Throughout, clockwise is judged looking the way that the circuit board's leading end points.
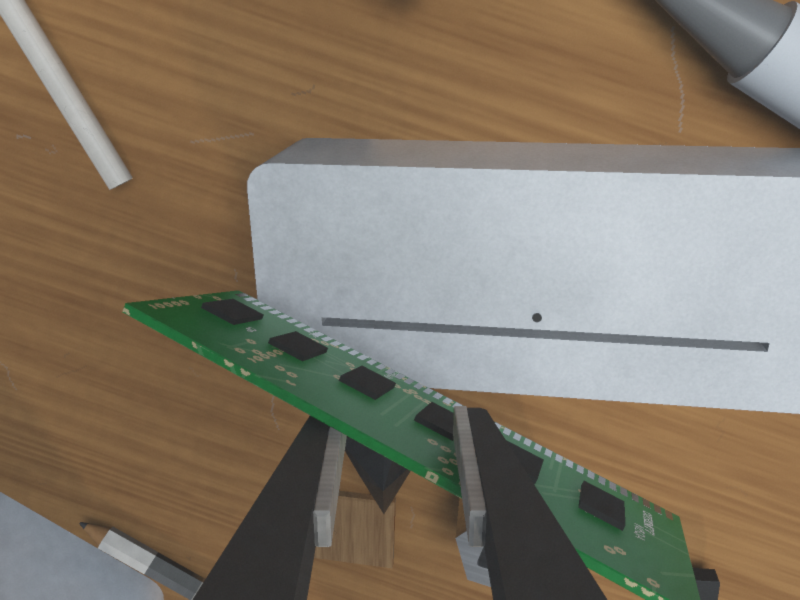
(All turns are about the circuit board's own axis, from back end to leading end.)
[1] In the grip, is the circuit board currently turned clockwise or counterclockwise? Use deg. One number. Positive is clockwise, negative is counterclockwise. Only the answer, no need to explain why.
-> 24
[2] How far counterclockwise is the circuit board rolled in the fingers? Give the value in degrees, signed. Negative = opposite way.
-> -24
